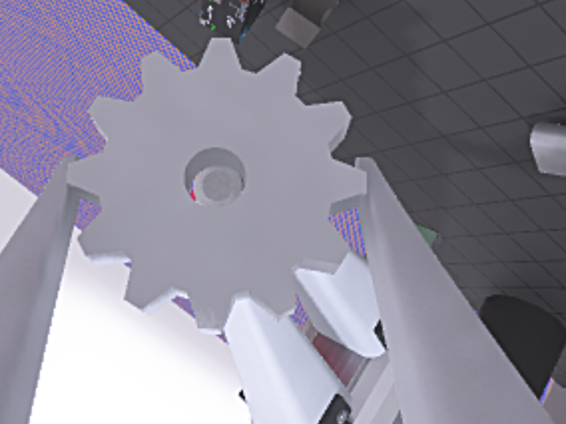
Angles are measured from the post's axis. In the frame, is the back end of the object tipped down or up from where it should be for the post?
up
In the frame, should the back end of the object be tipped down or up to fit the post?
down
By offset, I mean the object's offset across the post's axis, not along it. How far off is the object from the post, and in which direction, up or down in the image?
2.2 mm down
